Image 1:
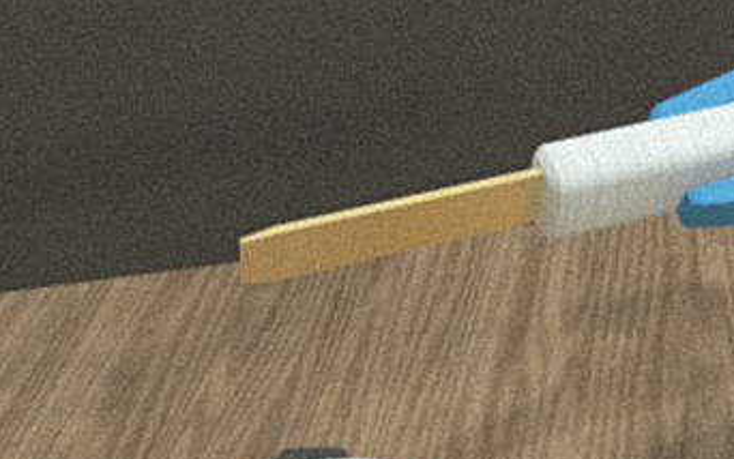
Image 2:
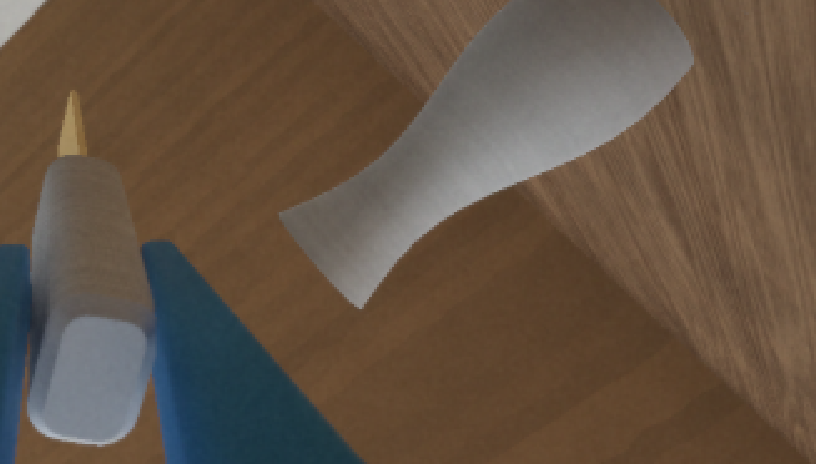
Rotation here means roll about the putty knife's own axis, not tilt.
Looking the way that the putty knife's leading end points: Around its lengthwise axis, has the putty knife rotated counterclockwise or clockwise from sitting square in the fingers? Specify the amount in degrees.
14.1° clockwise

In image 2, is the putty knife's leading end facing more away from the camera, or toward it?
away

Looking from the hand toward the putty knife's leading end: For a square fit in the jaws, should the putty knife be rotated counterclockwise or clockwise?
counterclockwise
